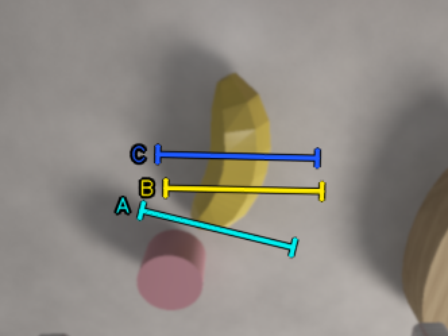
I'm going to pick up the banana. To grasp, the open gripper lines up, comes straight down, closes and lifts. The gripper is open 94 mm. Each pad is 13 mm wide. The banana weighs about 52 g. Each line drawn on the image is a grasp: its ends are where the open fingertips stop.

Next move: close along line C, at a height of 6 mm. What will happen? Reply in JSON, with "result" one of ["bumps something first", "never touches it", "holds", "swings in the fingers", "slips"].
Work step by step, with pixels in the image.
Open fingertips: [157, 154] and [317, 158]
Way in: clear.
The fingers overlap it by 23 mm from their tips.
Width at the pads: 35 mm
Once gripped, the pads press on it about 10° from head-on.
Weight: about 52 g
Center of mass: [232, 164], 3 mm horizontally from the middle of where it's gripped
The pads can hold that.
Answer: {"result": "holds"}
